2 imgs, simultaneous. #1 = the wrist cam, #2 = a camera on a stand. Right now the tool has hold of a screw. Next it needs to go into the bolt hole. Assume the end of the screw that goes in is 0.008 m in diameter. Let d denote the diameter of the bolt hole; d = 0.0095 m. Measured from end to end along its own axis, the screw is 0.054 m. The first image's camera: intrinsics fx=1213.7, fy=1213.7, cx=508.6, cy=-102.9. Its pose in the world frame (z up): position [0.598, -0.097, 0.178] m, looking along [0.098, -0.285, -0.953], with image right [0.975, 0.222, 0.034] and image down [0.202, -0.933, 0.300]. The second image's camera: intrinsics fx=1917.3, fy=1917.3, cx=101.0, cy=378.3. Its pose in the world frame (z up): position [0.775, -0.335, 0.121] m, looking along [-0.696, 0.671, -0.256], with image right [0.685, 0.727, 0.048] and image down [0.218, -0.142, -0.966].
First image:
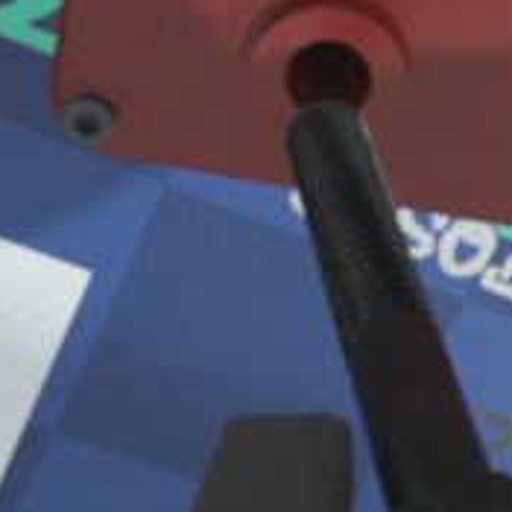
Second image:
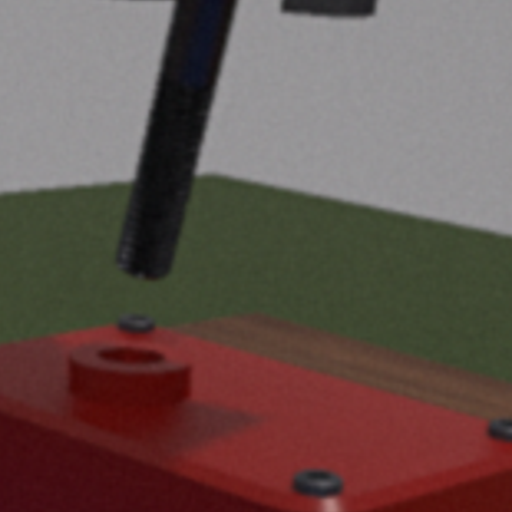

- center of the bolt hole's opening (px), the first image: (328, 80)
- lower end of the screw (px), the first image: (322, 132)
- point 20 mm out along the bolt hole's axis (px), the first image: (304, 175)
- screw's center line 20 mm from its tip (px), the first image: (369, 274)
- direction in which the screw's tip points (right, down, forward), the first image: [-0.32, -0.44, 0.84]
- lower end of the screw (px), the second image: (142, 266)
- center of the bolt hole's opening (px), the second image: (130, 355)
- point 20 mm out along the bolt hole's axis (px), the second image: (138, 210)
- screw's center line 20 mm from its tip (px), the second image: (174, 133)
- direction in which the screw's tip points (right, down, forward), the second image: [-0.19, 0.82, 0.53]
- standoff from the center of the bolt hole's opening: 12.5 mm
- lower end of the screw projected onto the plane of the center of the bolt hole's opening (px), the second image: (137, 356)
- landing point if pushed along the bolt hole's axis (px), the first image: (335, 76)
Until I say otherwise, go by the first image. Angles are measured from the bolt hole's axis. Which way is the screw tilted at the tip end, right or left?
Left
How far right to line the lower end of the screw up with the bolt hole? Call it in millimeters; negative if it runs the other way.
-0.7
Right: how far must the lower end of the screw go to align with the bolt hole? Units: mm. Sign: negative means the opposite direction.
-0.7
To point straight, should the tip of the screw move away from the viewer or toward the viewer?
away
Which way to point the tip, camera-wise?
Away from the camera.
